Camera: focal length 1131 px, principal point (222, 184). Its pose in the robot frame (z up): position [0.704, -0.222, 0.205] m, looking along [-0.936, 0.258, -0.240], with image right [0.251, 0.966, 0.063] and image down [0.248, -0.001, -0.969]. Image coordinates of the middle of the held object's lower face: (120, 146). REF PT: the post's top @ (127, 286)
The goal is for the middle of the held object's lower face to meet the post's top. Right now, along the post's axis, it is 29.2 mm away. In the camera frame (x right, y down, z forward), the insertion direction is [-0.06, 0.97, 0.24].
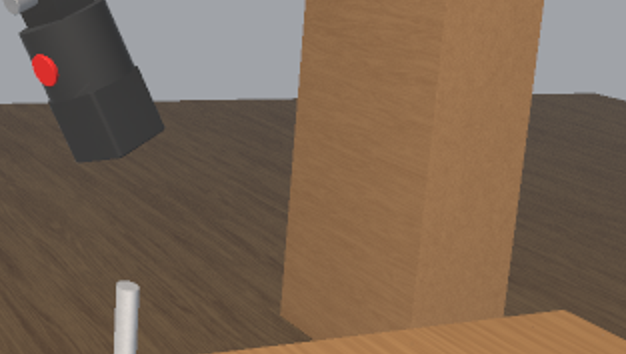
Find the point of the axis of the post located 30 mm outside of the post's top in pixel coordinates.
(134, 131)
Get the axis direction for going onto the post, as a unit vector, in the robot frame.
[0.00, 0.00, -1.00]
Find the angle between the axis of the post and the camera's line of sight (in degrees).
70.7 degrees
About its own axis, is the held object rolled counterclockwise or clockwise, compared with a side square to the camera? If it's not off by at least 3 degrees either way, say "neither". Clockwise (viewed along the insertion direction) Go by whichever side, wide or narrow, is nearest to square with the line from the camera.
Counterclockwise
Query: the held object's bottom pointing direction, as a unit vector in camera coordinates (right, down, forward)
[0.38, 0.88, 0.28]
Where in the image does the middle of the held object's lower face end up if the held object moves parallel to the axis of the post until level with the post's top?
(114, 302)
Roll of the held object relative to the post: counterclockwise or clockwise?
Counterclockwise
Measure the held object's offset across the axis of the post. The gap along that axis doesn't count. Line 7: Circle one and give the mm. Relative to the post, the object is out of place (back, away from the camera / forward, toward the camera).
Forward, toward the camera, 9.6 mm
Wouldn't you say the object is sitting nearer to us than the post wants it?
Yes
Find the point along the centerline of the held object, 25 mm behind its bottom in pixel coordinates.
(61, 15)
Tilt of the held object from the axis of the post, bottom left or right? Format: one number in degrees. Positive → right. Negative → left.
+26.2
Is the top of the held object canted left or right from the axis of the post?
Left
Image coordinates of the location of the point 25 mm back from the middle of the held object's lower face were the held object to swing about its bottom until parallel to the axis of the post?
(127, 3)
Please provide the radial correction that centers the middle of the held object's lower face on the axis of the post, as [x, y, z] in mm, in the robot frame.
[-9.0, 4.1, 0.0]
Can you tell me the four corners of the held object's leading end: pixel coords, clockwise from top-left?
(75, 163), (120, 134), (167, 128), (121, 159)
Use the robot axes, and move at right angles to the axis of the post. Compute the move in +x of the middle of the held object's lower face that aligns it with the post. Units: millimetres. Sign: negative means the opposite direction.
-9.0
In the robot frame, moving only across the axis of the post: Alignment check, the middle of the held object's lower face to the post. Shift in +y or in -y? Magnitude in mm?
+y, 4.1 mm
